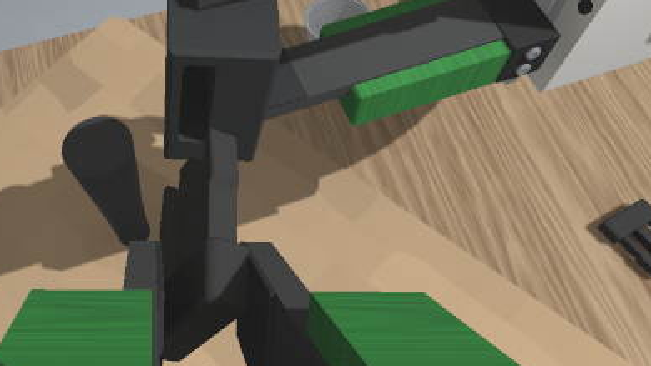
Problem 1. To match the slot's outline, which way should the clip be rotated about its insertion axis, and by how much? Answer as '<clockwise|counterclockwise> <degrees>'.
counterclockwise 22
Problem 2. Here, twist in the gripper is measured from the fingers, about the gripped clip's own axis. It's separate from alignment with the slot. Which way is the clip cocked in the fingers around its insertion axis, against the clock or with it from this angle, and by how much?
With the clock, 22°
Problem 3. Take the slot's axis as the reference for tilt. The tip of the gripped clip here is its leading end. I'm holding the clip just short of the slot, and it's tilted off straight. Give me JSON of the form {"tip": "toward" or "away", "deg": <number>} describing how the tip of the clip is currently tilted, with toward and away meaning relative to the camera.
{"tip": "away", "deg": 4}
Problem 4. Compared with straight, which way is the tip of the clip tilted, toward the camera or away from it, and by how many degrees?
Away from the camera, 4°
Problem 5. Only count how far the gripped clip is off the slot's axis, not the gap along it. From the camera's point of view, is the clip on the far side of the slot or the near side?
The near side
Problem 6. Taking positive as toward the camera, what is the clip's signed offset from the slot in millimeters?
+5.4 mm
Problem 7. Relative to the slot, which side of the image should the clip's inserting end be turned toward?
Left
